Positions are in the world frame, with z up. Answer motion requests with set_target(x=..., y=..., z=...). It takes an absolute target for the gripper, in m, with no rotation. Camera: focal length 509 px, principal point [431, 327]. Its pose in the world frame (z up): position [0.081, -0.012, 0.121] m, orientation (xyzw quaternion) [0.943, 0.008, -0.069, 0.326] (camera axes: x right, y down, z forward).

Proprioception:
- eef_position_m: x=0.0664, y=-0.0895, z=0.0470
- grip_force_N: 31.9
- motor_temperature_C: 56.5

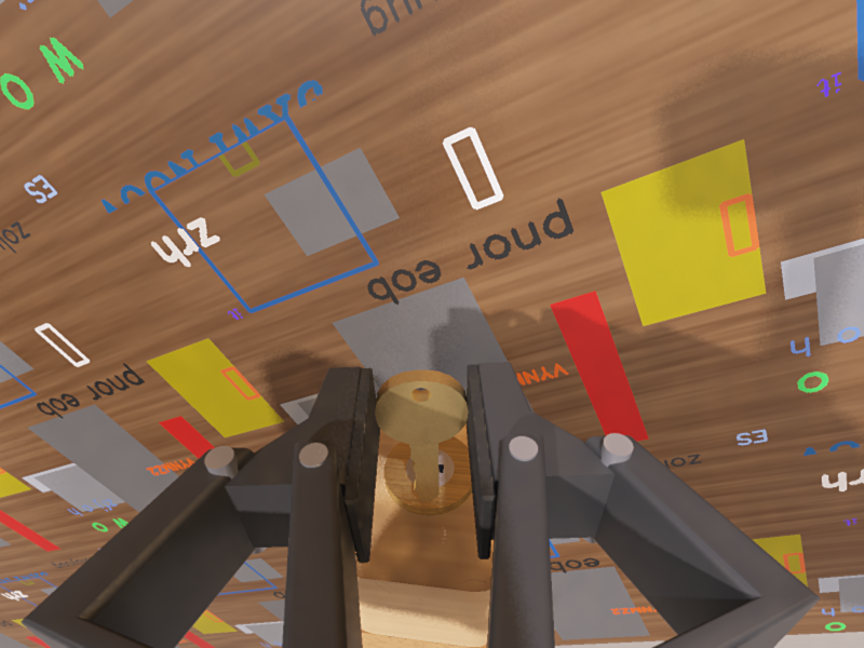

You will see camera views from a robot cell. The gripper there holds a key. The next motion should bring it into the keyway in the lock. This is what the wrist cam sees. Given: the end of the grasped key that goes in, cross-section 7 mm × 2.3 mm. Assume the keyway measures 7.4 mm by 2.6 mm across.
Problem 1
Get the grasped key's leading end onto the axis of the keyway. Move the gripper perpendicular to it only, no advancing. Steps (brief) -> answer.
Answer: Now at x=0.0664, y=-0.0895, z=0.0470
Move by x=-0.0003, y=0.0000, z=-0.0114
x: 0.0664 - 0.0003 = 0.0661
y: -0.0895 + 0.0000 = -0.0895
z: 0.0470 - 0.0114 = 0.0356
Answer: set_target(x=0.0661, y=-0.0895, z=0.0356)
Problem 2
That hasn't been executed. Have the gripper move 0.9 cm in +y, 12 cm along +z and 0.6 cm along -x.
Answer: set_target(x=0.0604, y=-0.0805, z=0.1670)
